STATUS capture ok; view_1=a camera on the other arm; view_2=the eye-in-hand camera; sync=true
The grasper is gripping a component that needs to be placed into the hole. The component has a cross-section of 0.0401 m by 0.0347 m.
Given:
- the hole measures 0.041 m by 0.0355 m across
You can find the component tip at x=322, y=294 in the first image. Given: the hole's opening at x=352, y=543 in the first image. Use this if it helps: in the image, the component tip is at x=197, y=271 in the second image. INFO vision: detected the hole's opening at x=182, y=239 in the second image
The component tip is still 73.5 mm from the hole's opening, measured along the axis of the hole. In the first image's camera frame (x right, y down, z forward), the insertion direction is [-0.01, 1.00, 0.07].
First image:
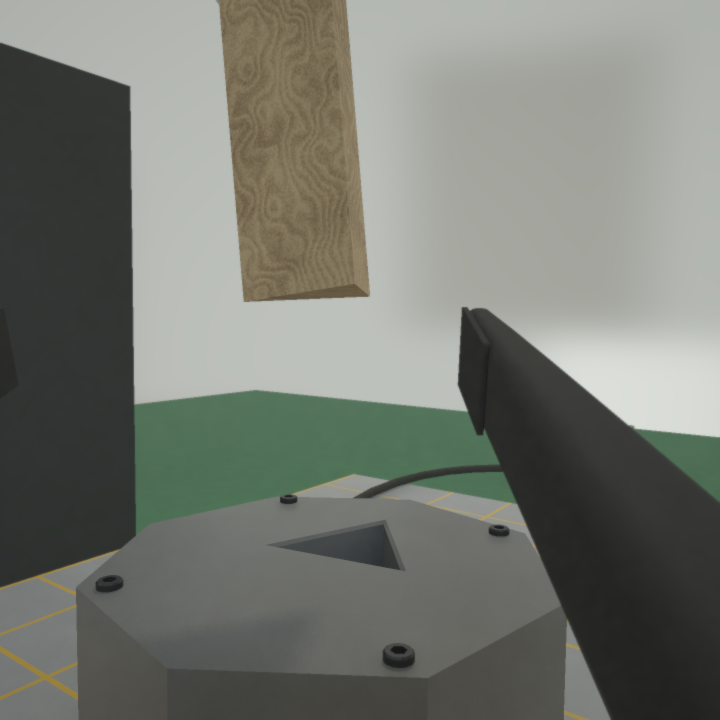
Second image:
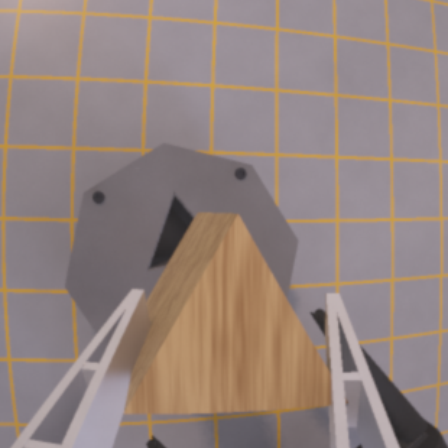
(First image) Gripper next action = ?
Tilt the component's tail end 5° to the right and 4° nearer to the camera, pivoting on its tip. Roll it 11° anticlockwise, as seen from its tail end. Shift the component 9 mm to the right and 4 mm further from the camera. Then push it straight in.
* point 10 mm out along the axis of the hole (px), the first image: x=352, y=510
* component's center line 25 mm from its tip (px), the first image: x=315, y=206
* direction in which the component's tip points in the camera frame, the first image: [0.08, 1.00, 0.01]
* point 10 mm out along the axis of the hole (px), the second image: x=185, y=240
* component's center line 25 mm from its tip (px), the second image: x=201, y=279
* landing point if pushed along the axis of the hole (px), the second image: x=174, y=256
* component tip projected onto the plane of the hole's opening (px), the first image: x=321, y=548
